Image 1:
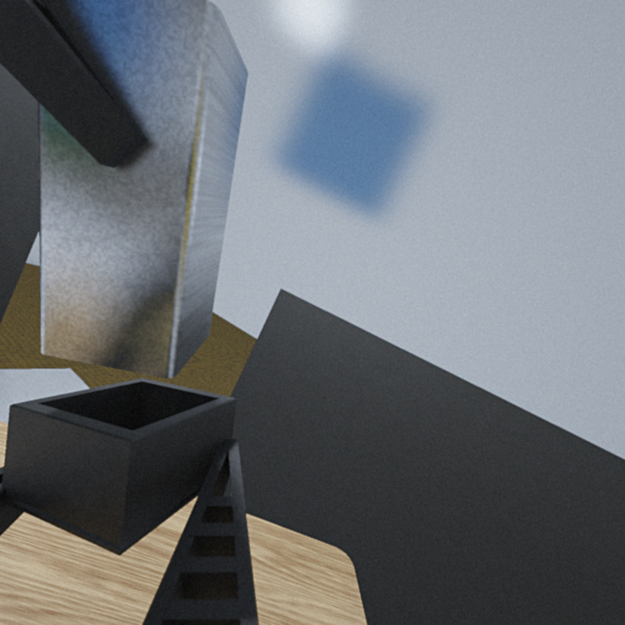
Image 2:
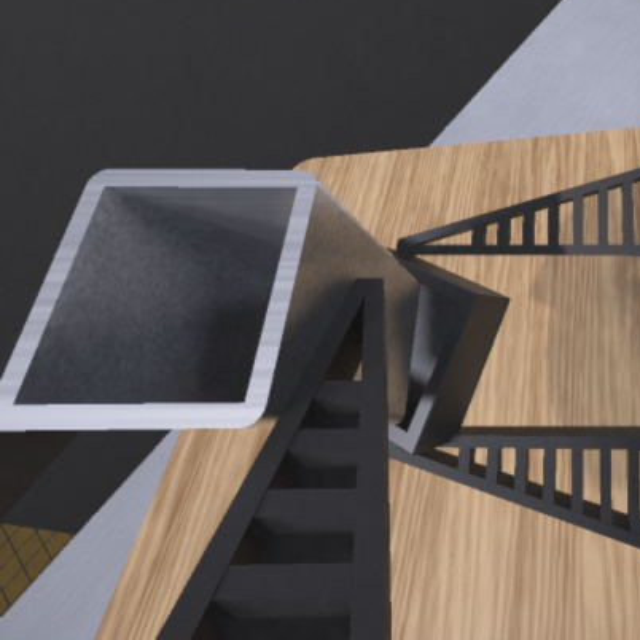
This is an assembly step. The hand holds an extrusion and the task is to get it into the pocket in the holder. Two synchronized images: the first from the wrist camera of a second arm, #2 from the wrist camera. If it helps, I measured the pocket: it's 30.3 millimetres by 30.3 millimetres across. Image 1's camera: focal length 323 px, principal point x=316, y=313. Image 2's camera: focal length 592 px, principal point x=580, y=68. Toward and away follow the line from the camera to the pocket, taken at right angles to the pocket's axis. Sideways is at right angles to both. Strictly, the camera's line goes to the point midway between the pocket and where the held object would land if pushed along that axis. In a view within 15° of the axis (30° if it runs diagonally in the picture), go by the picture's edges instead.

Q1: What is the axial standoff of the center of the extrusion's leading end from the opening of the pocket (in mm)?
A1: 16

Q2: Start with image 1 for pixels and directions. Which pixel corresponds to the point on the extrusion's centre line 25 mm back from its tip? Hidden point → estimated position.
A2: x=146, y=249

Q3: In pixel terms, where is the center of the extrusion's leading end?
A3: x=139, y=341

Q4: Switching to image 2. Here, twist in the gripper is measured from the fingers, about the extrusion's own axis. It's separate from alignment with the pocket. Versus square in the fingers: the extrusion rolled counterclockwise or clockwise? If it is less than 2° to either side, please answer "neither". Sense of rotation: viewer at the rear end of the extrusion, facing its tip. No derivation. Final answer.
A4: neither

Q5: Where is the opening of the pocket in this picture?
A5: x=385, y=340

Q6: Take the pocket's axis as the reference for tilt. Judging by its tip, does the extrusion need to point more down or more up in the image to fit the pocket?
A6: up

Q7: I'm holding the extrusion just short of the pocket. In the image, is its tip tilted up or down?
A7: Down

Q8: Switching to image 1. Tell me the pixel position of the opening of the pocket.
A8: x=138, y=400

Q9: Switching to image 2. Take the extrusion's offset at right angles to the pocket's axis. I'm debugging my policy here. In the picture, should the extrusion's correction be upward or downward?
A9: Upward

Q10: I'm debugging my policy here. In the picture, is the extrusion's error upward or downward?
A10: Downward

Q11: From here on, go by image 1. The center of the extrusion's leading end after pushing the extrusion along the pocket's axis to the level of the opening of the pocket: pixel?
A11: x=133, y=399

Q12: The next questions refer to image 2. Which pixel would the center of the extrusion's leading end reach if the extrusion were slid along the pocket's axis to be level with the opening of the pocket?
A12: x=384, y=346

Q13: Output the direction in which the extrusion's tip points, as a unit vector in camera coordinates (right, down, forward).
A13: [-0.04, 0.51, 0.86]

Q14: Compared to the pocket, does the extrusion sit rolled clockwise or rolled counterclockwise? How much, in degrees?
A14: 23° counterclockwise

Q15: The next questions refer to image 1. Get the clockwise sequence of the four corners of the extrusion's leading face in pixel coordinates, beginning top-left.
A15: x=35, y=353, x=114, y=312, x=211, y=333, x=172, y=379

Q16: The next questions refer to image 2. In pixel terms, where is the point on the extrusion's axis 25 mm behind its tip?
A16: x=306, y=334

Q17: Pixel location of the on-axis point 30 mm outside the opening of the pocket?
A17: x=306, y=342

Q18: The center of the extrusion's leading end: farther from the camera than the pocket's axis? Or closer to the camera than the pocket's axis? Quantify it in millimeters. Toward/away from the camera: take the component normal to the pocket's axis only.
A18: 0 mm

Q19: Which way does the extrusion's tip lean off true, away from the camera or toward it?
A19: Away

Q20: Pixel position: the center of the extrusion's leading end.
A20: x=346, y=348
